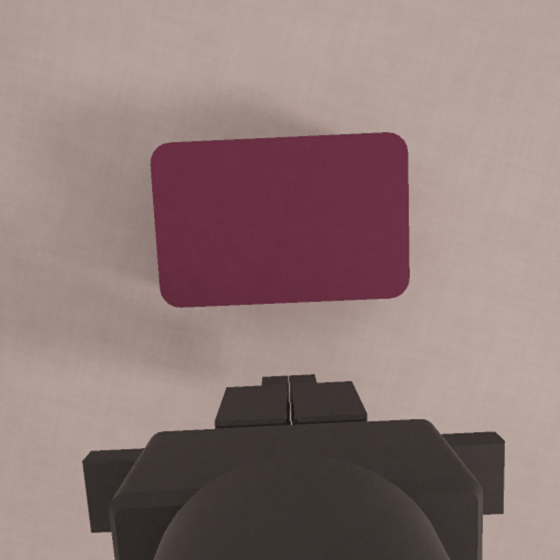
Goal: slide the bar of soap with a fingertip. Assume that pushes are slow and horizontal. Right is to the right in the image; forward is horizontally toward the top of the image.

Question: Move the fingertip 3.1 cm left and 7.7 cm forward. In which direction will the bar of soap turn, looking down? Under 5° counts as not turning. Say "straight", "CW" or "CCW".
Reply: CW
